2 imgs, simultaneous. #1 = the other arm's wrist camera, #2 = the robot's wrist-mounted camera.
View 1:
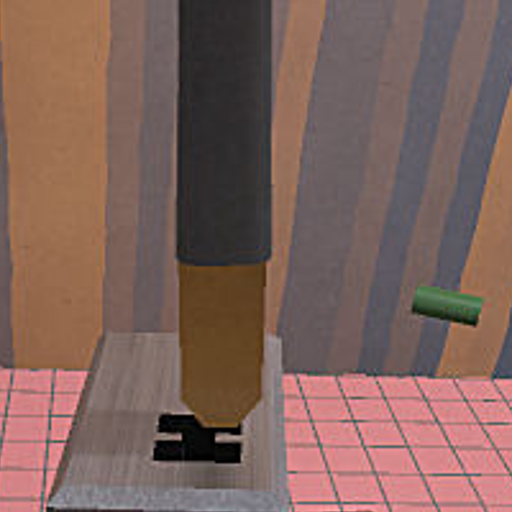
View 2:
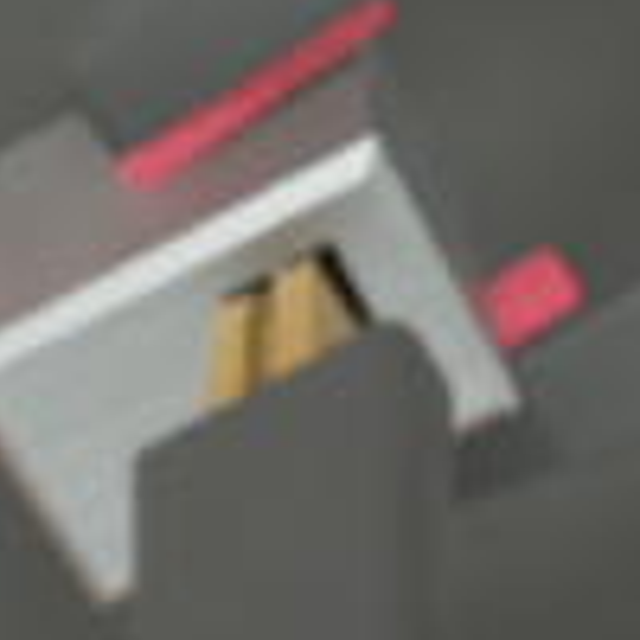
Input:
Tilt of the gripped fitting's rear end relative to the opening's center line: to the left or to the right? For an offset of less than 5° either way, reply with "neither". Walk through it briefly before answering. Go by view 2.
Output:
Tip at (291, 305)
30 mm back along its center line: (288, 576)
If it were straight, that would be at (317, 566)
The difference has a component of 29.8 px to the left
At about 22.89 px/mm, that's 29.8 / 22.89 = 1.3 mm
Its rear end leans asin(1.3 / 30) = 2° that way, so its tip points to the right
Answer: neither
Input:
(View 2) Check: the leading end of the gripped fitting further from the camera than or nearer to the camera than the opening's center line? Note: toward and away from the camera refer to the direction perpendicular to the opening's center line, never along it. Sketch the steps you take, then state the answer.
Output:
View 2: tip at (291, 305), opening at (305, 318)
View 1: tip at (220, 419), opening at (198, 437)
Let g be the gap along the axis, d the offset away from view 2's camera, and s the offset to the right in view 2
s ≈ -0.7 mm
In view 2 it looks -0.8 mm out along the axis: 0.39 g + 0.92 d + 0.01 s = -0.8
In view 1 it looks 1.4 mm out along the axis: 0.83 g + 0.24 d - 0.5 s = 1.4
Solving: g = 1.7 mm, d = -1.6 mm
Answer: nearer
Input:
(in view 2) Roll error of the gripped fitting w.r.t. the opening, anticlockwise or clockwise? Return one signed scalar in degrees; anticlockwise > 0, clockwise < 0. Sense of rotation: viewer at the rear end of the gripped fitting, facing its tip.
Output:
3
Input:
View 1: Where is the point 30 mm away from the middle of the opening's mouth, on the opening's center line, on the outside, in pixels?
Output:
(192, 53)
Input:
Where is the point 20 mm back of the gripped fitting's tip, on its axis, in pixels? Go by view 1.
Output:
(221, 173)
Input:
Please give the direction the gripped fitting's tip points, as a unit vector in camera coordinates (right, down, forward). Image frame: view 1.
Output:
[0.03, 0.87, 0.49]
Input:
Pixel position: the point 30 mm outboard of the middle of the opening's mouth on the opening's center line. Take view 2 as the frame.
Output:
(335, 577)
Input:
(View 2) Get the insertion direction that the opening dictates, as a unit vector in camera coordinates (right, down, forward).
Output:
[0.00, -0.44, 0.90]
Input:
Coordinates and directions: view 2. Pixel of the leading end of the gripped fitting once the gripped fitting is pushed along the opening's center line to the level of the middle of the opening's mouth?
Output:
(290, 293)
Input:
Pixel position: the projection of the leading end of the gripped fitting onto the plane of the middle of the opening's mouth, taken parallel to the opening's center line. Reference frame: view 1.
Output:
(220, 437)
